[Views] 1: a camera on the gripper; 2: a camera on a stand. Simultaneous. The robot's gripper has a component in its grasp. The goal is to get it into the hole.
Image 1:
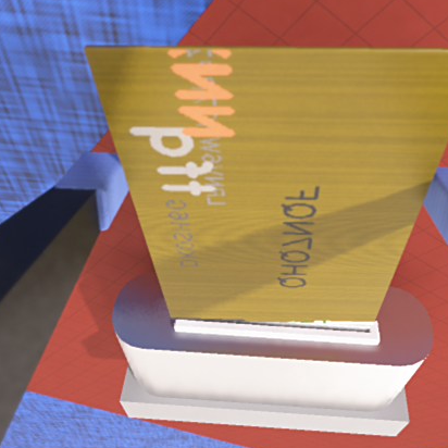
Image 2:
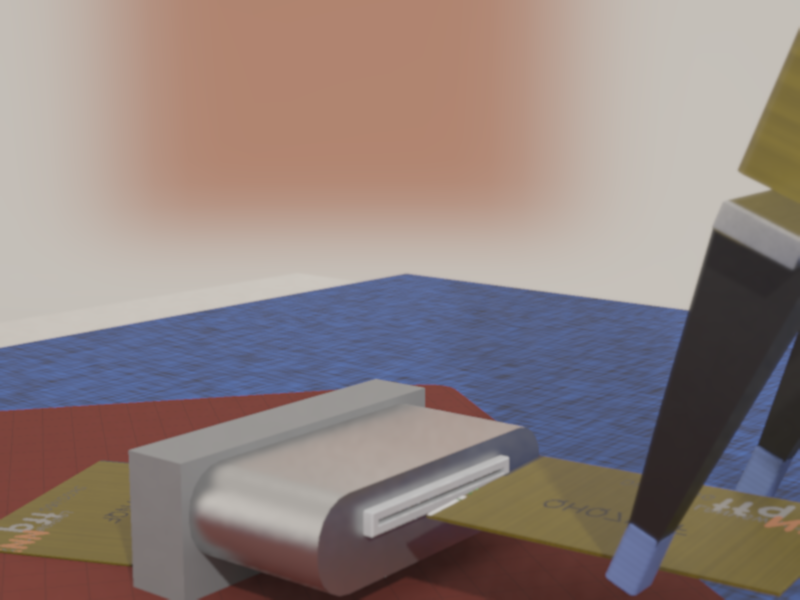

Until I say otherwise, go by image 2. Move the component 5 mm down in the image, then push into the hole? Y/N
Yes. It's already straight, so go ahead.
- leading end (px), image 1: [271, 320]
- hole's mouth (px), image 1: [276, 323]
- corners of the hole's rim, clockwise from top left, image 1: [188, 315], [366, 327], [366, 331], [187, 319]
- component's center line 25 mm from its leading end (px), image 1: [273, 273]
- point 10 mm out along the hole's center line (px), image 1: [279, 307]
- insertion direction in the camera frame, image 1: [-0.03, 0.67, 0.75]
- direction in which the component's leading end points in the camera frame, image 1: [0.01, 0.66, 0.75]
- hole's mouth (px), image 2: [445, 494]
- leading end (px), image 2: [486, 484]
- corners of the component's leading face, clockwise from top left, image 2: [429, 512], [537, 456], [537, 460], [429, 516]
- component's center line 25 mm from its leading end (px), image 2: [574, 502]
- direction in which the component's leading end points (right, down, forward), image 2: [-0.81, -0.09, 0.58]
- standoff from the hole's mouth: 11 mm
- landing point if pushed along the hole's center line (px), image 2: [450, 476]
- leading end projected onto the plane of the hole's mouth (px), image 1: [269, 338]
